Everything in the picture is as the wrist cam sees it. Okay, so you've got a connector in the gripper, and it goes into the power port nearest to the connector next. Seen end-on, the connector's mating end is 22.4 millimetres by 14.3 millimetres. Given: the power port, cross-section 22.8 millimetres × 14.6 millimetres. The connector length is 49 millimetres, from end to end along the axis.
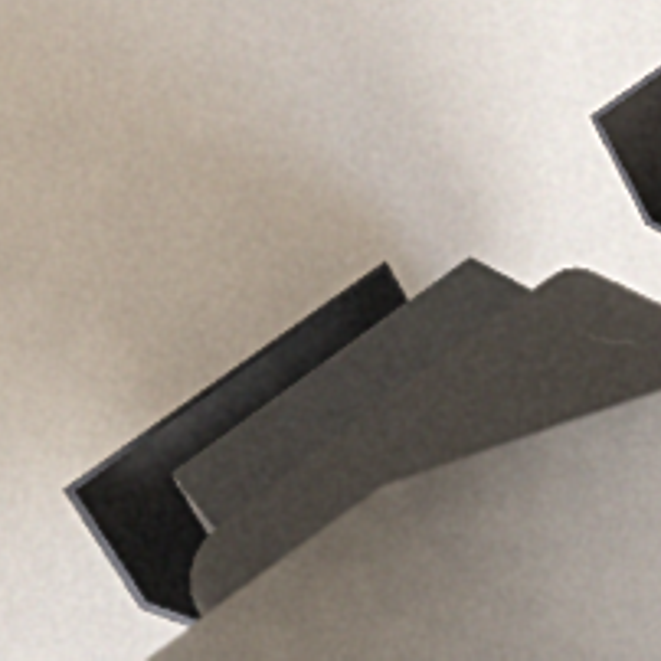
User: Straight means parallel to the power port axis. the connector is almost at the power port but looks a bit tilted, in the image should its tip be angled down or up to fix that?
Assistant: its tip should be angled down.
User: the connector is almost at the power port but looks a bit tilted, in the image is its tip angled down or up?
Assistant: its tip is angled up.
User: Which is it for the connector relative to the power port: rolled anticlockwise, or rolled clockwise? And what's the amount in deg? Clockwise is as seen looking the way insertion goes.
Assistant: 0°
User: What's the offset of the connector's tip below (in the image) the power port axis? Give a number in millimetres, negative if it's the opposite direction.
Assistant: -1.5
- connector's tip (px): (376, 446)
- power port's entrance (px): (290, 466)
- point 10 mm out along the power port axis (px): (342, 515)
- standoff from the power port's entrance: 3.3 mm
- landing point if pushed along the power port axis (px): (358, 432)
